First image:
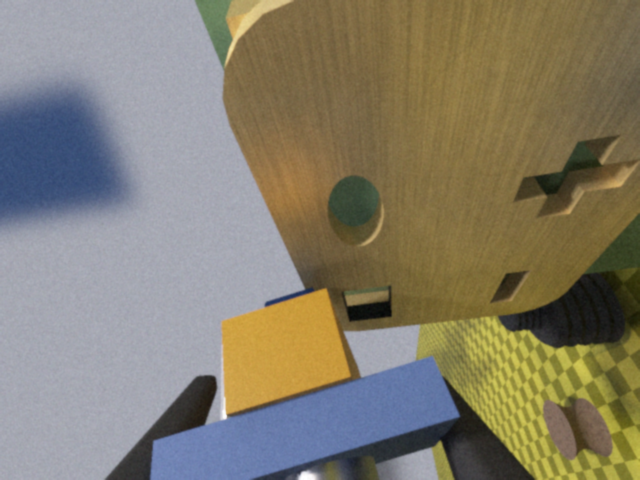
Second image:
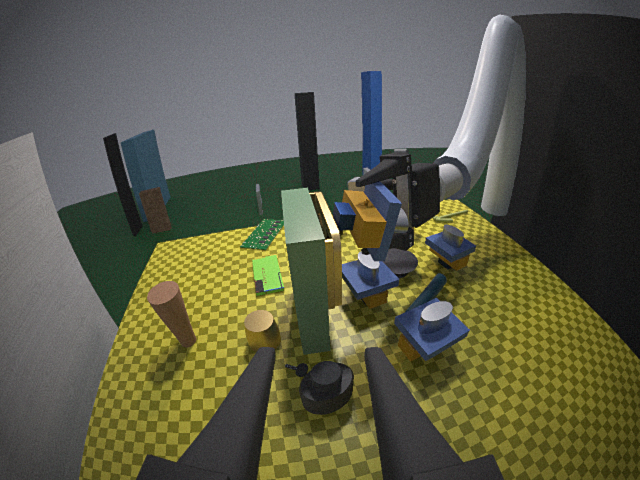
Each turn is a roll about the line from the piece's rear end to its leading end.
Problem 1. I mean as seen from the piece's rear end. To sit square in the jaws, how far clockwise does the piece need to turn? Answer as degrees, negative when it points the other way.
12.1
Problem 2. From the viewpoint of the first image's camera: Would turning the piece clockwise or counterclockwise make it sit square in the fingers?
clockwise
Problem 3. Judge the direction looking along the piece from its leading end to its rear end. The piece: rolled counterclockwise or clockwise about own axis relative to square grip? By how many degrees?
clockwise, 12.1 degrees
